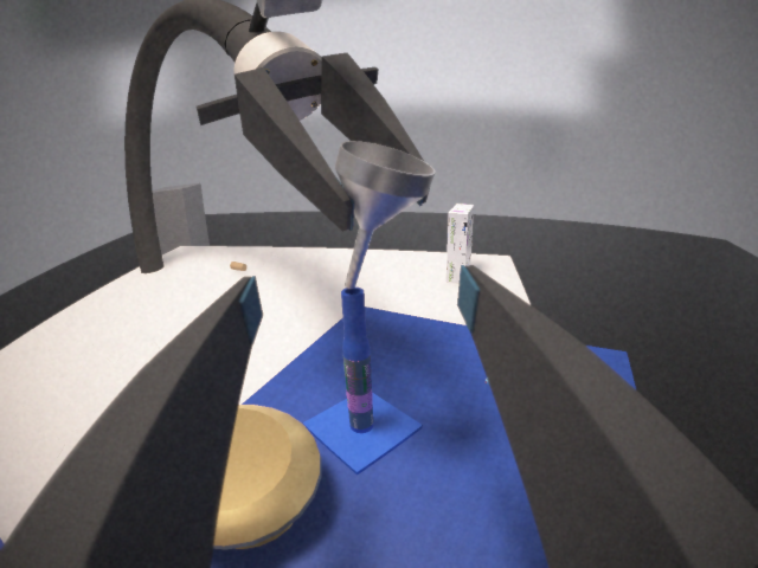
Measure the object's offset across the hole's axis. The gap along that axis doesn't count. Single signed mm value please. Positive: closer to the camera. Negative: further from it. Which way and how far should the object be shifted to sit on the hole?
-5.1
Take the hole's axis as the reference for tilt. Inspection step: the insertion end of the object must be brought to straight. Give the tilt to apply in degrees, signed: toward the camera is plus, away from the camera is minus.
12.2°
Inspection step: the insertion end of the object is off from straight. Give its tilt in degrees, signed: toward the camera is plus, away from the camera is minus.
-12.2°
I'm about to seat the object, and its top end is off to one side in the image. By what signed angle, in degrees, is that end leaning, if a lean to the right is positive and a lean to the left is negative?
16.2°
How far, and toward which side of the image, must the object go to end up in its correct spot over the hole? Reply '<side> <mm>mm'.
right 1.2mm
